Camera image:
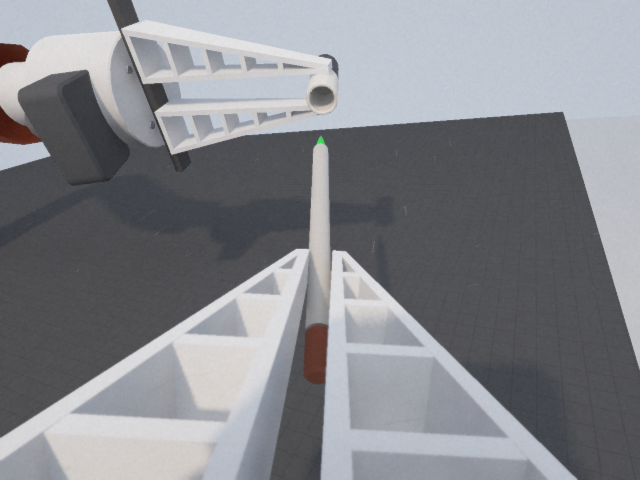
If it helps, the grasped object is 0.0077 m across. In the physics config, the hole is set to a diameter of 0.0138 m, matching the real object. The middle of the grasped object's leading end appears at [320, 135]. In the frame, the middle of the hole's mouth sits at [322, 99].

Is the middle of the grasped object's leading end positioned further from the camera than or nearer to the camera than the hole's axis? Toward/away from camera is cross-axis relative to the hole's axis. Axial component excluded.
further

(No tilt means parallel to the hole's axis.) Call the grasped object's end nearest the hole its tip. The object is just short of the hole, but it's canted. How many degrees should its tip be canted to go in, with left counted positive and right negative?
-2.0°

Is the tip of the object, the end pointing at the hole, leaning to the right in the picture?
No

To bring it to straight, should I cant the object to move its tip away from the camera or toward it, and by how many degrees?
Tip toward the camera, 2.2°

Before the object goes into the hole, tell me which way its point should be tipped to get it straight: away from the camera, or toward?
Toward
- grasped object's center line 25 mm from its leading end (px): [320, 156]
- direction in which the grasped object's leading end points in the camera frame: [-0.02, -0.64, 0.76]
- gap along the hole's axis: 10.6 mm
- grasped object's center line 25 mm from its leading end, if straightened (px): [318, 158]
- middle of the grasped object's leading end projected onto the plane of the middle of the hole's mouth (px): [321, 127]
